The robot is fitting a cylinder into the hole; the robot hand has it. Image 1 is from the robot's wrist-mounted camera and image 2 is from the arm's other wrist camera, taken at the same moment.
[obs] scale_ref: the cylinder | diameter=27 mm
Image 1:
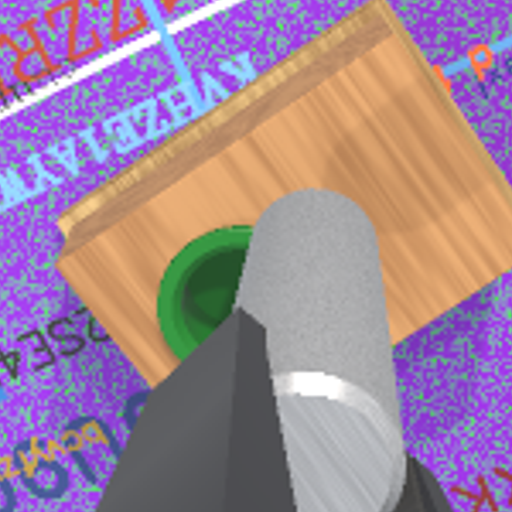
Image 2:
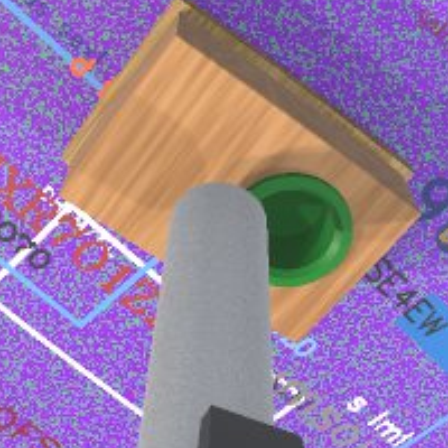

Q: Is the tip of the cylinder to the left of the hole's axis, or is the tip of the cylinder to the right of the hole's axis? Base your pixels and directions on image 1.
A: Right
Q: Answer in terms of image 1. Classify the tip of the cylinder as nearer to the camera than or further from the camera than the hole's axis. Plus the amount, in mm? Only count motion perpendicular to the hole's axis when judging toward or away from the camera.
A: Nearer, 17 mm
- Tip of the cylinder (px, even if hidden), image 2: (218, 220)
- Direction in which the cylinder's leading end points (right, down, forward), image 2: [0.04, -0.54, 0.84]
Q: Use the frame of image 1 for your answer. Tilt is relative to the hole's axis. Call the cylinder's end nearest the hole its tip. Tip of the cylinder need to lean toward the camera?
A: Yes
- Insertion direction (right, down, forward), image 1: [0.00, -0.22, 0.98]
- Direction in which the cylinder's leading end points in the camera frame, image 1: [0.06, -0.16, 0.99]
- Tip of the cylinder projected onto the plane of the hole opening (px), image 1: (312, 235)
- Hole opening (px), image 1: (242, 309)
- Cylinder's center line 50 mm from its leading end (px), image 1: (309, 328)
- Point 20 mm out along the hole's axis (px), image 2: (296, 269)
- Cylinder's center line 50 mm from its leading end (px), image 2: (212, 338)
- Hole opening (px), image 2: (290, 234)
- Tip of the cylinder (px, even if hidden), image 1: (314, 248)
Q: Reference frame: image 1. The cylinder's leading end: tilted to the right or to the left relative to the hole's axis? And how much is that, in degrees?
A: Right, 3°
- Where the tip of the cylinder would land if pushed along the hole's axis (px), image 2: (218, 206)
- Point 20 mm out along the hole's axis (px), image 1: (241, 346)
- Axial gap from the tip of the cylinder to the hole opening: 8 mm
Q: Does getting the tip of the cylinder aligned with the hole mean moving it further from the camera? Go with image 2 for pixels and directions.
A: Yes
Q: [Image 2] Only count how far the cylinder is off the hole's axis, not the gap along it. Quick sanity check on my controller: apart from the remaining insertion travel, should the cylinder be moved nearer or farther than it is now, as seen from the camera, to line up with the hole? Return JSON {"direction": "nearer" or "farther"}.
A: {"direction": "farther"}
